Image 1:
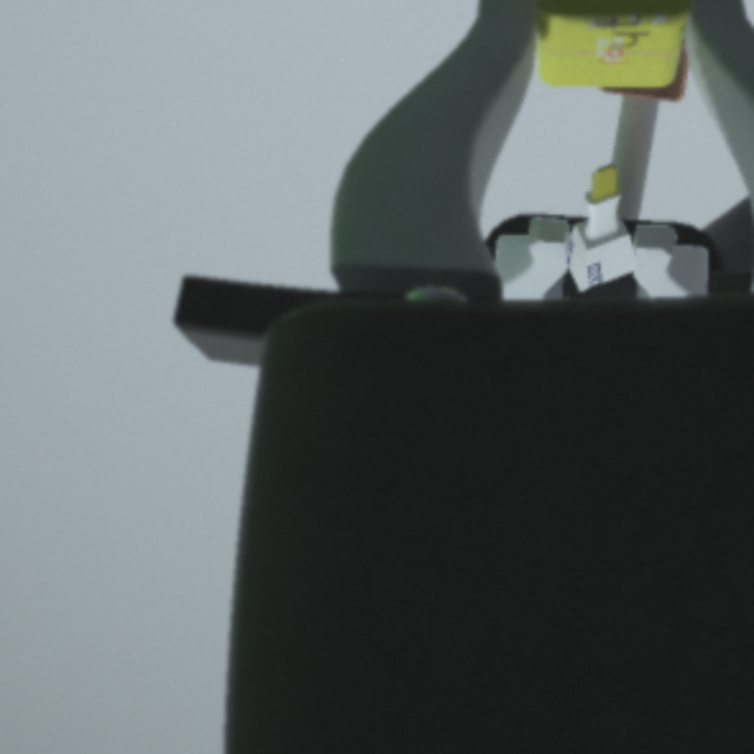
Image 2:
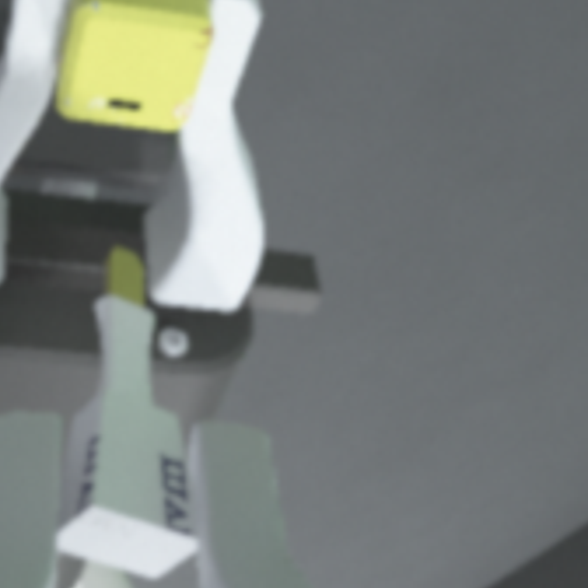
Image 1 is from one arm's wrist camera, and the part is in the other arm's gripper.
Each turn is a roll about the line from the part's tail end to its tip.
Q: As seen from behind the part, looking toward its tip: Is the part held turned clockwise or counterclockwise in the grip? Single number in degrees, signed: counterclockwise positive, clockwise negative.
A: -27
